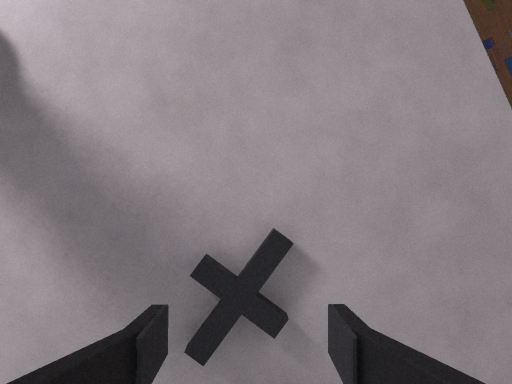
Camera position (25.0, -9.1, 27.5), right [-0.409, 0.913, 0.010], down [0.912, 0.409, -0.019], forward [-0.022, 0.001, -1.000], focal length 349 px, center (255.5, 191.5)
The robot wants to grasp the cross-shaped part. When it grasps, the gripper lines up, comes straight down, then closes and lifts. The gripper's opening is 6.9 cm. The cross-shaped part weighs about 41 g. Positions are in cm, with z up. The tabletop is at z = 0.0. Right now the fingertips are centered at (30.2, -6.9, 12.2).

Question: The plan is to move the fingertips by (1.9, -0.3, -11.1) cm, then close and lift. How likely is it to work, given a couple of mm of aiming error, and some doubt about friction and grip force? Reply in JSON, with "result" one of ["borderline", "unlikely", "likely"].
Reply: {"result": "borderline"}

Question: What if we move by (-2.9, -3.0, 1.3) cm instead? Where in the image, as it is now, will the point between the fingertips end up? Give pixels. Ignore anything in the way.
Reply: (208, 243)

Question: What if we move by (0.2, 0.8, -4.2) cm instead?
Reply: (260, 310)
